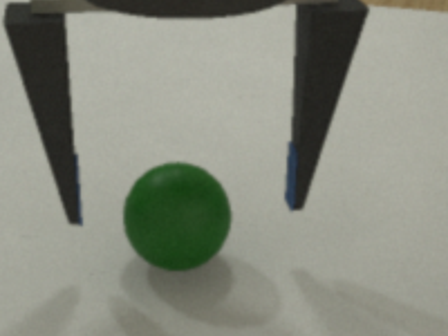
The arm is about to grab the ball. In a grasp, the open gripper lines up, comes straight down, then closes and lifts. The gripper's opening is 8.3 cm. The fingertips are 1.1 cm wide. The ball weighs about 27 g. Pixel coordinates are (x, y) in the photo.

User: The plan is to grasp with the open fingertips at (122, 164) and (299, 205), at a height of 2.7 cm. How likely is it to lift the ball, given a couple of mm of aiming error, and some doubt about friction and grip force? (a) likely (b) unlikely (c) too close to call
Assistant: b
